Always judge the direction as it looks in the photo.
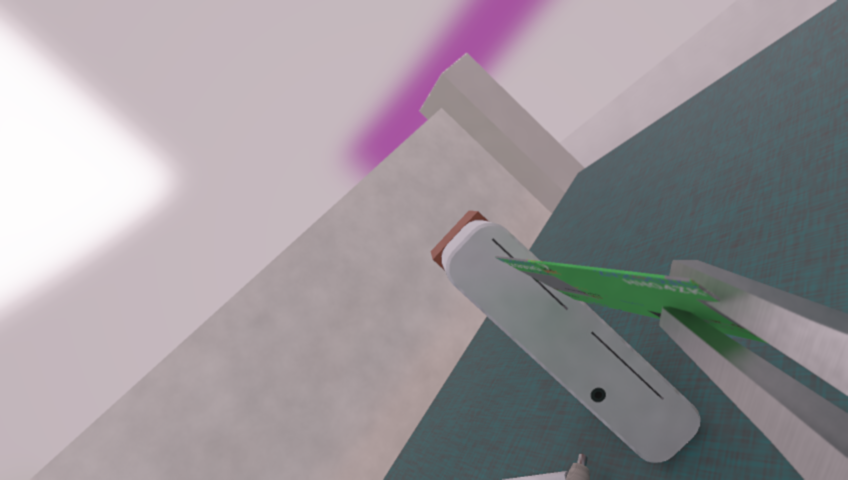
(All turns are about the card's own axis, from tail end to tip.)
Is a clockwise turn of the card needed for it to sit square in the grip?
no
